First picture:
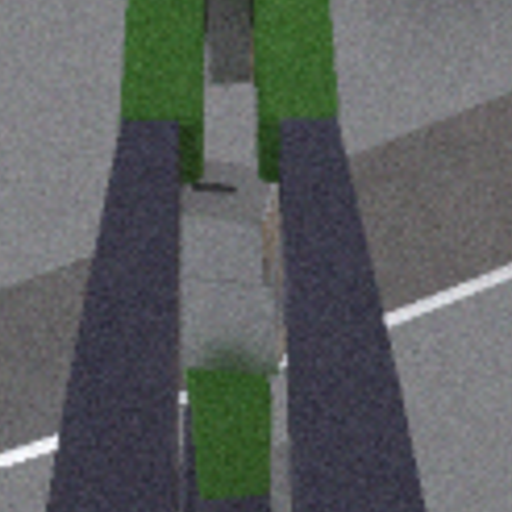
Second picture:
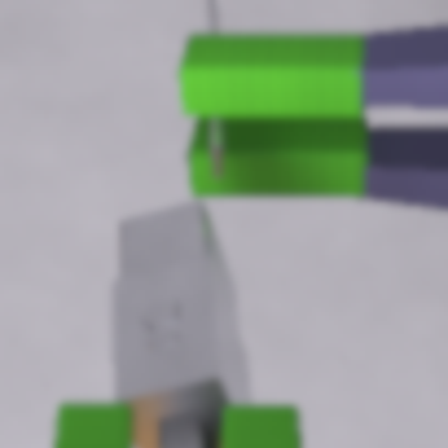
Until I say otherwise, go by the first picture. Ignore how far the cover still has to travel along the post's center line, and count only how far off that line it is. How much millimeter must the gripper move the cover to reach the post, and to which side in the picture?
2.4 mm to the right

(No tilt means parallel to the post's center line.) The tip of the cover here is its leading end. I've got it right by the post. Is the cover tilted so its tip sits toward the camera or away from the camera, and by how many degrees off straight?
Tip away from the camera, 2°

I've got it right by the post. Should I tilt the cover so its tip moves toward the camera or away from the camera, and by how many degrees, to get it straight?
Tip toward the camera, 2°

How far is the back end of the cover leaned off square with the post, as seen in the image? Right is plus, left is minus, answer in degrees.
2°

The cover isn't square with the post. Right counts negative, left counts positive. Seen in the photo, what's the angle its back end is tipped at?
-2°

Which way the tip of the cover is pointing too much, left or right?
It points too much to the left.

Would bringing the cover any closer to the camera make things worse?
No

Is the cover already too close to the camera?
No

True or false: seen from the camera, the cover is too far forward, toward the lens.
False
